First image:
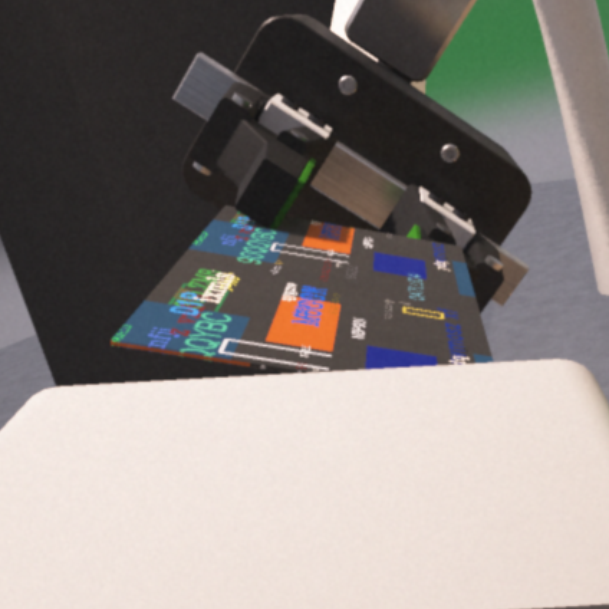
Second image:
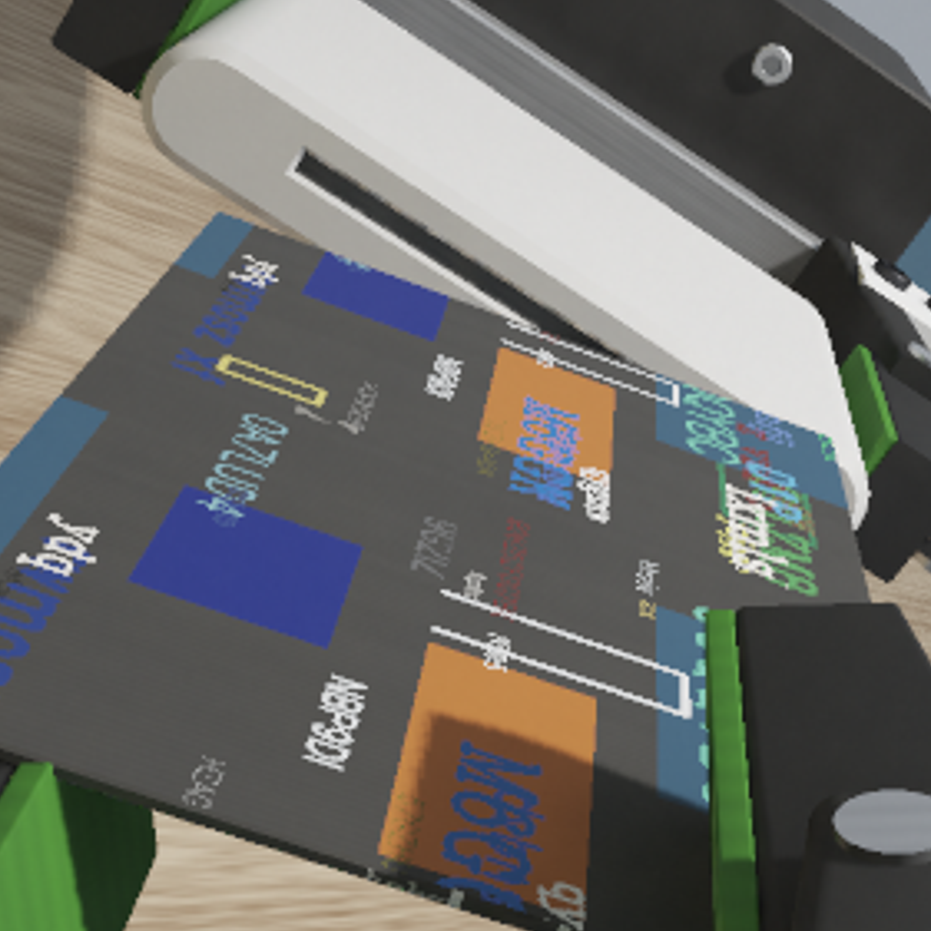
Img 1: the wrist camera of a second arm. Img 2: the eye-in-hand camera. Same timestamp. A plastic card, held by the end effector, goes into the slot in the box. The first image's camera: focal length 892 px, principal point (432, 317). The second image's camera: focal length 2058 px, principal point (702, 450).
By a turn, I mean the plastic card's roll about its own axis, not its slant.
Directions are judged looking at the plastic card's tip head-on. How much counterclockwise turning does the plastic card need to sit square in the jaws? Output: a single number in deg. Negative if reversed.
-23
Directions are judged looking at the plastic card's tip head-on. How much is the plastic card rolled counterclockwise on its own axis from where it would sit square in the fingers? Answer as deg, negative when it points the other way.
23
